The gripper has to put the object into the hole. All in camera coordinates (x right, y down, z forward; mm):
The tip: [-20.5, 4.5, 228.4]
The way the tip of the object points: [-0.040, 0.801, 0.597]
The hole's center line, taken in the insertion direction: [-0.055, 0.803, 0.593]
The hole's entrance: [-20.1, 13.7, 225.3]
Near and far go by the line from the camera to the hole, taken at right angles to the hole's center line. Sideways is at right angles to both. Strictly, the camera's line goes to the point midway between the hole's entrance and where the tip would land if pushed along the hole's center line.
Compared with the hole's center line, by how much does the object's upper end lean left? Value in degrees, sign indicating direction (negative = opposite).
0.9
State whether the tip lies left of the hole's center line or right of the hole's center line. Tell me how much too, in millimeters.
Left, 0.2 mm
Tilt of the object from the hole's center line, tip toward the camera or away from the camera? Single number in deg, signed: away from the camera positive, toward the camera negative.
0.2
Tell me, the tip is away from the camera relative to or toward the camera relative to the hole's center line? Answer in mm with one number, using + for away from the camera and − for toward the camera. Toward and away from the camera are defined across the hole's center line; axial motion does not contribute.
7.9
